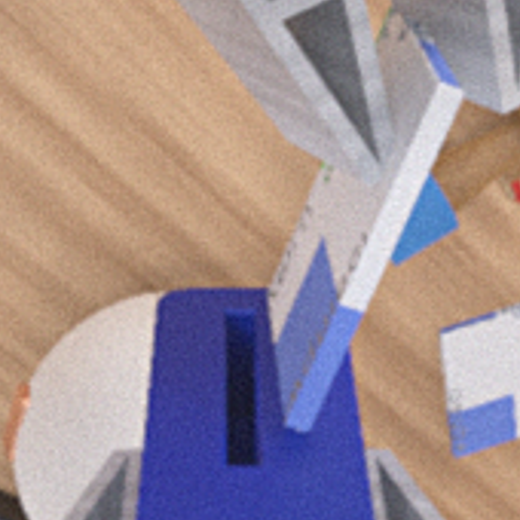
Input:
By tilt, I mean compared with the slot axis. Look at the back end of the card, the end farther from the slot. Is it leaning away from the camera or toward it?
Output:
Away

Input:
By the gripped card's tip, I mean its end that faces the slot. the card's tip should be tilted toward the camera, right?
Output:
no

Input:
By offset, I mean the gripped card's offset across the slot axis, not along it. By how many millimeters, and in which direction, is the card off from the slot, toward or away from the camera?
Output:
2 mm away from the camera

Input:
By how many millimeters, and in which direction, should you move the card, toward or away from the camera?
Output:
2 mm toward the camera

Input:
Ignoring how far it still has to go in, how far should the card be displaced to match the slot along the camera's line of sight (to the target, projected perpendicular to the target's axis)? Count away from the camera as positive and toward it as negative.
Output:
-2 mm

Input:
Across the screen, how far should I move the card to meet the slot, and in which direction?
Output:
4 mm to the left

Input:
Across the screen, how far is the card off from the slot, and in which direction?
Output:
4 mm to the right

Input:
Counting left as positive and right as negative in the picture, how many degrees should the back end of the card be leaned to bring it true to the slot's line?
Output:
20°

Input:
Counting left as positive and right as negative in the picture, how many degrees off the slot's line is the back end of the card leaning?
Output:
-20°

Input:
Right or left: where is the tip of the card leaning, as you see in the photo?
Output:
left

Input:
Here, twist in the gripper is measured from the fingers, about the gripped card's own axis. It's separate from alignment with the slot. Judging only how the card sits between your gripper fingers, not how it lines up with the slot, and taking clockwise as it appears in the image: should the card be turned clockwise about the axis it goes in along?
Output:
No

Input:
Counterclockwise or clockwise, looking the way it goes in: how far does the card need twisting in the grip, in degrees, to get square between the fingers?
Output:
counterclockwise, 31 degrees
